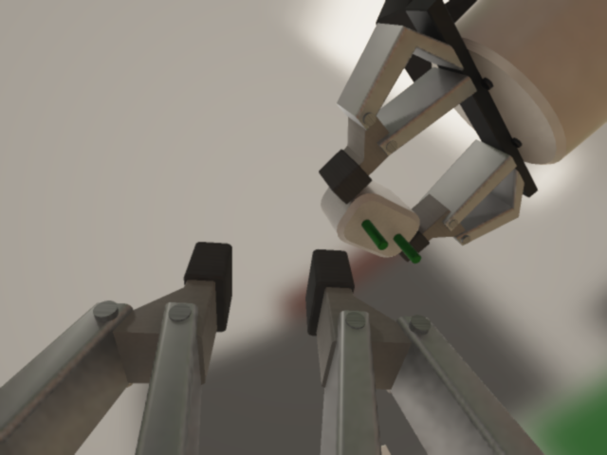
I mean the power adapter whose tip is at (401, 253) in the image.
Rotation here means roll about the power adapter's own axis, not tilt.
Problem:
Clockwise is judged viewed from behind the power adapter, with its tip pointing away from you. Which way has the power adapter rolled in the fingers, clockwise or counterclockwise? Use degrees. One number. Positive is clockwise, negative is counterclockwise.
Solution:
15.8
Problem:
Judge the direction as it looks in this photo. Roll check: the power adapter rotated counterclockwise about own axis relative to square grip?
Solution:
Yes
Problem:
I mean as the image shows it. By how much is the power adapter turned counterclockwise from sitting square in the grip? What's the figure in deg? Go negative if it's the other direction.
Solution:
15.8
